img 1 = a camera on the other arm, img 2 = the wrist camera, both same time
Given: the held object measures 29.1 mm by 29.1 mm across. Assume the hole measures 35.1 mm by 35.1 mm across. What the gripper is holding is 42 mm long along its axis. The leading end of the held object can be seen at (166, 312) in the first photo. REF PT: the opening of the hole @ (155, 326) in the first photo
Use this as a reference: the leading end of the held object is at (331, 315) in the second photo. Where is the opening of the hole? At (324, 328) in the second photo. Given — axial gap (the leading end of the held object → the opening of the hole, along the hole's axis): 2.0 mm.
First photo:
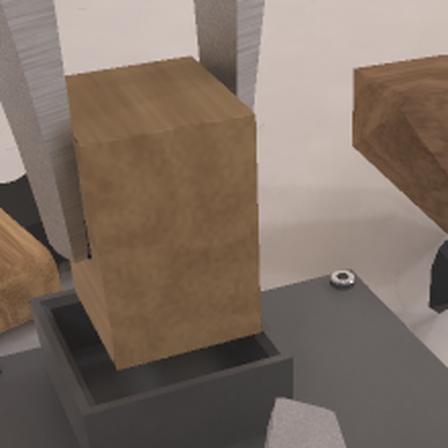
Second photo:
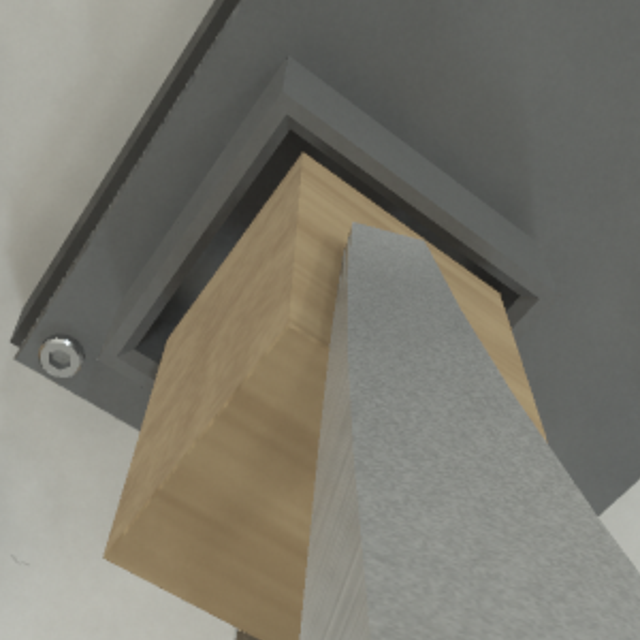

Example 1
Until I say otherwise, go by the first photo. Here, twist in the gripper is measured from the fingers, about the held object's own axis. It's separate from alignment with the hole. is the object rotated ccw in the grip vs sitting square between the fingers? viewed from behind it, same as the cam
no
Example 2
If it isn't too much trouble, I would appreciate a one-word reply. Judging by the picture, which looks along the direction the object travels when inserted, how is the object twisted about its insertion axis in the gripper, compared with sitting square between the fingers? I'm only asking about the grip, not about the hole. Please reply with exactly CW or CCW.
CW
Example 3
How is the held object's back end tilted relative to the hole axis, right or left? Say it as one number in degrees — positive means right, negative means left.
0
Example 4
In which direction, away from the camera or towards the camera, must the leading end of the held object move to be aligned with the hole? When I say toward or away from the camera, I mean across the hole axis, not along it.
towards
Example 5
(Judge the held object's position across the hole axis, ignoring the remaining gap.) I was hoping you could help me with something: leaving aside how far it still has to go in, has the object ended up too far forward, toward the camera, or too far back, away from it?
back
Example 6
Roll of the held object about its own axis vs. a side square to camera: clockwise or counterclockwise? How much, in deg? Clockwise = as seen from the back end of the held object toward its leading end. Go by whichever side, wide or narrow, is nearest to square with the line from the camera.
counterclockwise, 16°
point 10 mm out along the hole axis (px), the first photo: (150, 283)
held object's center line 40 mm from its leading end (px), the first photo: (142, 111)
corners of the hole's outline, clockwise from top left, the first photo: (48, 303), (205, 266), (270, 352), (95, 400)
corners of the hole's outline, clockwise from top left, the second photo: (289, 132), (522, 301), (352, 486), (132, 355)
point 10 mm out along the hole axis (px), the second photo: (323, 367)
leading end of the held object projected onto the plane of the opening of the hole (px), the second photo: (331, 308)
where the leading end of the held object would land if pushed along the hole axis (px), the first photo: (167, 321)
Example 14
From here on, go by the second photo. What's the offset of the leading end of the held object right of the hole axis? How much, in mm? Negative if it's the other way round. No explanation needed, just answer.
0.9
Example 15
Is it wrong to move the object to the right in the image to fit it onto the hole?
Yes
